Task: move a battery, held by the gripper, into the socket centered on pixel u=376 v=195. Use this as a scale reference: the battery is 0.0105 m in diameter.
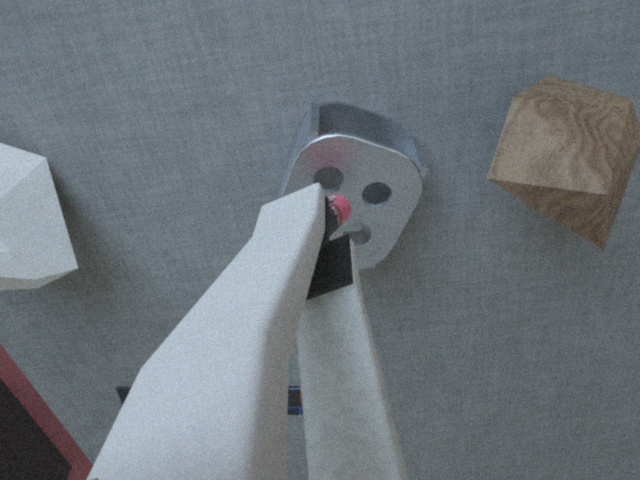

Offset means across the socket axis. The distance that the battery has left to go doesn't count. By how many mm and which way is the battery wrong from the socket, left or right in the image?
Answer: 15.0 mm left

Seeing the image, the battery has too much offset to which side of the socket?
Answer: The left

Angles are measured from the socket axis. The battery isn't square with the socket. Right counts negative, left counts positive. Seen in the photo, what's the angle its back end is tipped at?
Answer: 13°

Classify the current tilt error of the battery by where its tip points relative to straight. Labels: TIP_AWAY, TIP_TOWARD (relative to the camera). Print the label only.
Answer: TIP_AWAY

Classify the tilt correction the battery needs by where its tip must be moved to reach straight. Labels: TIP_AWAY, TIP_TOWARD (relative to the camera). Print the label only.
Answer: TIP_TOWARD

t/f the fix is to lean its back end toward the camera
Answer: false

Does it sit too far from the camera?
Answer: No.
